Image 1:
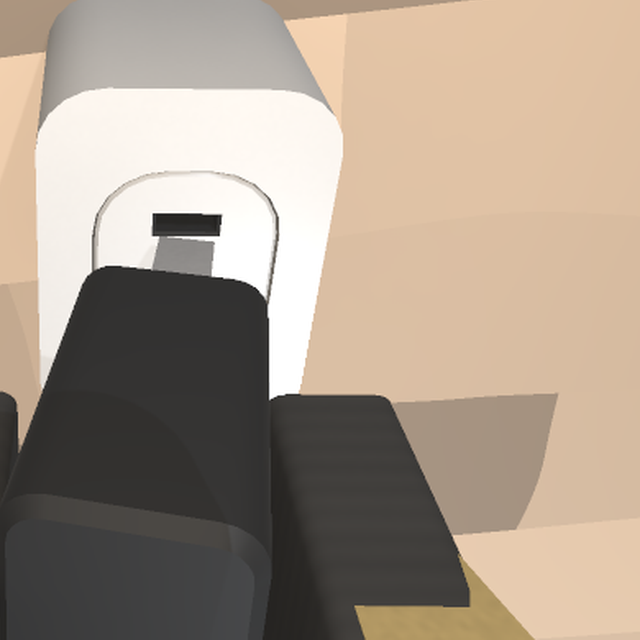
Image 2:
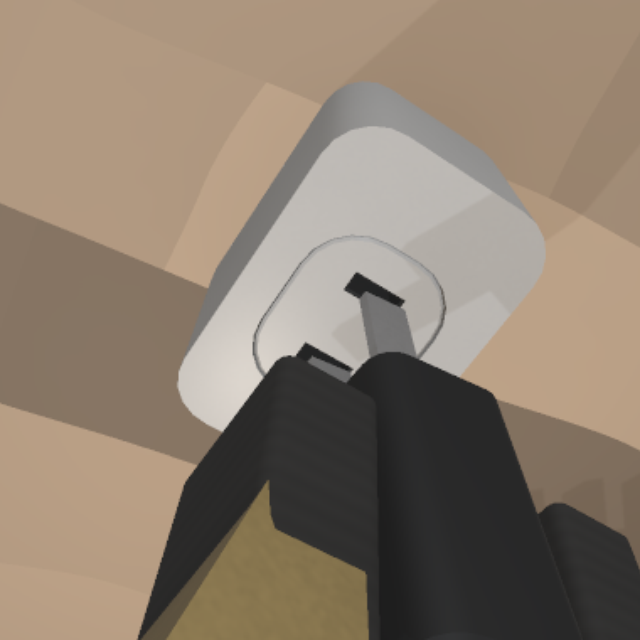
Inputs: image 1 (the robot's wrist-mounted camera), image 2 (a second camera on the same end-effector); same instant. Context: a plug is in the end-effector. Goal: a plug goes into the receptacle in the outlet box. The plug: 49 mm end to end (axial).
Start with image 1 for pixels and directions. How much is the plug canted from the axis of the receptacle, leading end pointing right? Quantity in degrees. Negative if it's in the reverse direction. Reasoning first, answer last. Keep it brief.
Leading end at (183, 290)
30 mm back along its center line: (154, 471)
If it were straight, that would be at (215, 508)
The difference has a component of 54.8 px left
At about 11.55 px/mm, that's 54.8 / 11.55 = 4.7 mm
Its tail end leans asin(4.7 / 30) = 9° that way, so its leading end points right
Final answer: +9

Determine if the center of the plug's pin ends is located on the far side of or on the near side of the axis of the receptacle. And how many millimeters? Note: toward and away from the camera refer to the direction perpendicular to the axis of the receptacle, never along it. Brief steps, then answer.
Image 1: leading end at (183, 290), receptacle at (183, 268)
Image 2: leading end at (354, 335), receptacle at (348, 330)
Let g be the gap along the axis, d the offset away from image 1's camera, and s the offset to the right in image 1
s ≈ -0.4 mm
In image 1 it looks 2.5 mm out along the axis: 0.61 g + 0.79 d = 2.5
In image 2 it looks 0.7 mm out along the axis: 0.49 g - 0.79 d - 0.36 s = 0.7
Solving: g = 2.8 mm, d = 1.0 mm
Final answer: 1.0 mm to the far side

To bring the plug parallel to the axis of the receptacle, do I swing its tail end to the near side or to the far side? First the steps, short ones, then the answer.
Leading end at (183, 290)
30 mm back along its center line: (154, 471)
If it were straight, that would be at (215, 508)
The difference has a component of 36.5 px to the near side
At about 7.76 px/mm, that's 36.5 / 7.76 = 4.7 mm
Its tail end leans asin(4.7 / 30) = 9° that way, so its leading end points to the far side
Final answer: Far side

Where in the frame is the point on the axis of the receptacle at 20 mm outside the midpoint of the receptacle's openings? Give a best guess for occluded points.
(202, 391)

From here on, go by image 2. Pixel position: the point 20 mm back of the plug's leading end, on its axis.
(374, 454)

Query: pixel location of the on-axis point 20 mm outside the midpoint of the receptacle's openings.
(351, 417)

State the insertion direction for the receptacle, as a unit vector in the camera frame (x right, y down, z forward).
[-0.04, -0.37, 0.93]

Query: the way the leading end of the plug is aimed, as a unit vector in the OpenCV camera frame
[-0.12, -0.55, 0.82]

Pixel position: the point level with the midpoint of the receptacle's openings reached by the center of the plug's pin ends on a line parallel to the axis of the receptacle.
(354, 325)

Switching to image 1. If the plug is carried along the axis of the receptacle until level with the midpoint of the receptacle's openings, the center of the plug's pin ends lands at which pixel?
(180, 275)

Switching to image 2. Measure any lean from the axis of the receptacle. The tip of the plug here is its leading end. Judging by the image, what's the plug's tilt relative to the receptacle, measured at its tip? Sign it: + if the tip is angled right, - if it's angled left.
-4°

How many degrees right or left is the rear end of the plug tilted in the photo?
4° right.
